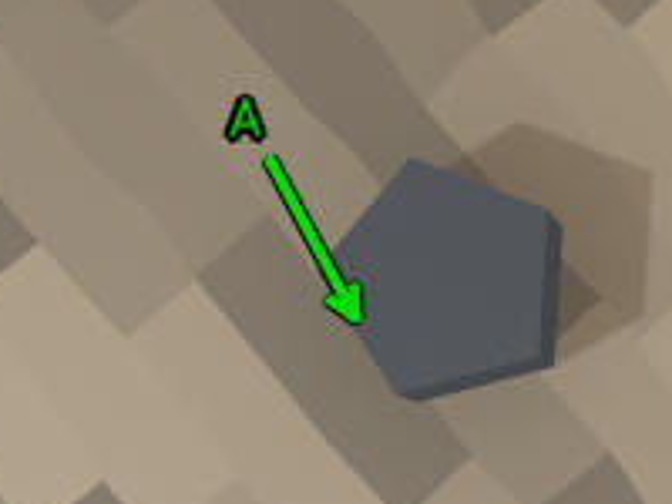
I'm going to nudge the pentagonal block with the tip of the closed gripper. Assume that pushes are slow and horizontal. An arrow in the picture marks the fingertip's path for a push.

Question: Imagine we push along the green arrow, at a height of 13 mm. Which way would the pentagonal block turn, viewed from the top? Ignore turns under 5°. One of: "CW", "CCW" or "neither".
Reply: CCW
